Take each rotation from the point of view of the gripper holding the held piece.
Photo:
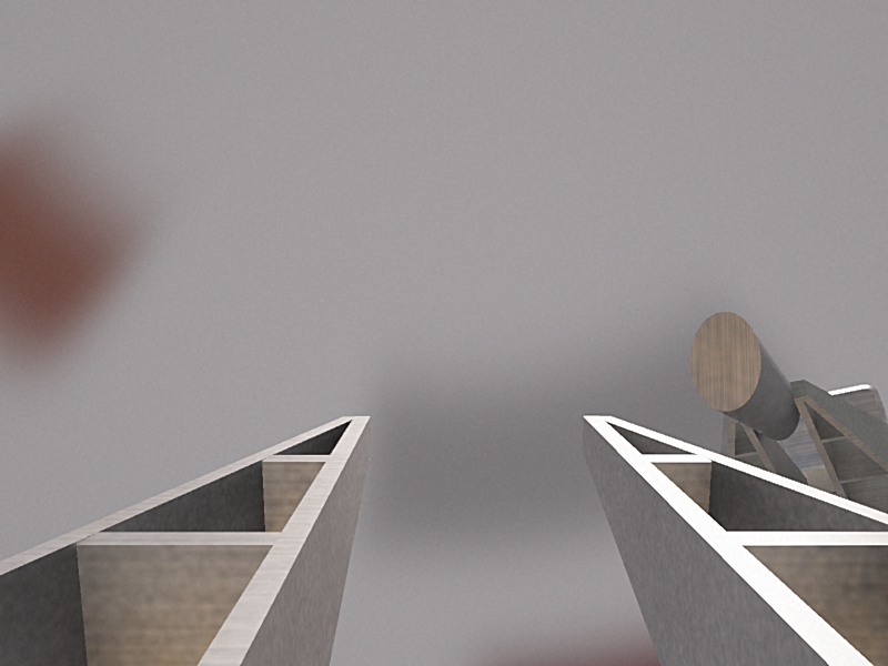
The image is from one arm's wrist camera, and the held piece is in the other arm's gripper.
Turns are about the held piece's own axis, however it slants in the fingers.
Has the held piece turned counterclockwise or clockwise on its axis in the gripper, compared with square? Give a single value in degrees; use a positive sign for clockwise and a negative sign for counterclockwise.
-11

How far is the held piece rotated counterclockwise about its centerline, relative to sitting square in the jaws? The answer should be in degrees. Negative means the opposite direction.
11
